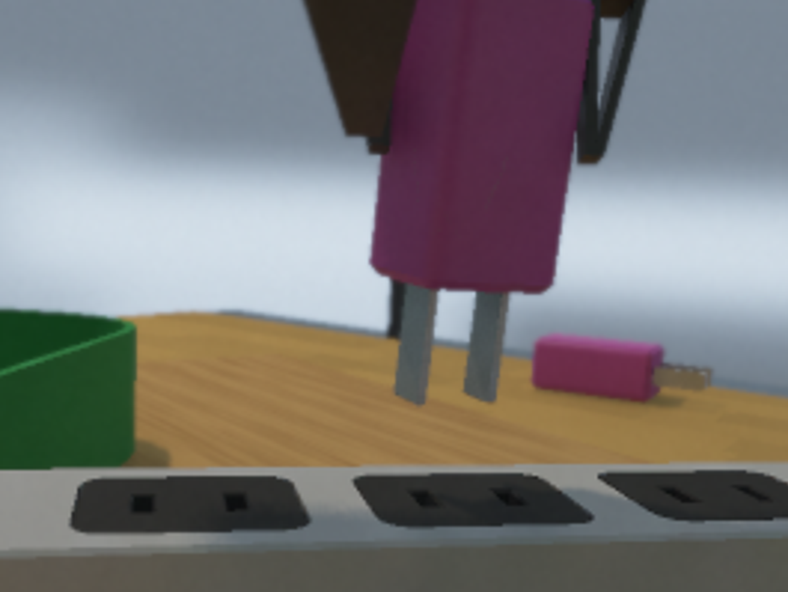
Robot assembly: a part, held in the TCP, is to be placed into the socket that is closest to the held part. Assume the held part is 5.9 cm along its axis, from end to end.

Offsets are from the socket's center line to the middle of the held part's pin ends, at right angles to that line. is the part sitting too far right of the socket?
no
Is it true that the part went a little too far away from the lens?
Yes
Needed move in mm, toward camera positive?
6 mm
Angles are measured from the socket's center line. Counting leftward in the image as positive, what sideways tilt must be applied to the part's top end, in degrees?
4°
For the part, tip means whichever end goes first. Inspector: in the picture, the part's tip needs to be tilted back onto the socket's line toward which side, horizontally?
Right
